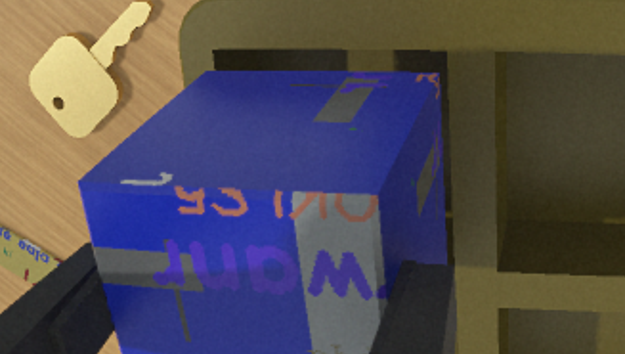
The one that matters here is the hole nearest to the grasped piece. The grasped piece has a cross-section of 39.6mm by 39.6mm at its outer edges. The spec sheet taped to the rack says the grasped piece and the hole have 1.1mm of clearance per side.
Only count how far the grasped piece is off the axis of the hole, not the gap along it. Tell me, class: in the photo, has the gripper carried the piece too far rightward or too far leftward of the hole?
It has carried it too far rightward.

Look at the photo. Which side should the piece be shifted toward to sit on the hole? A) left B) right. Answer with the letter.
A
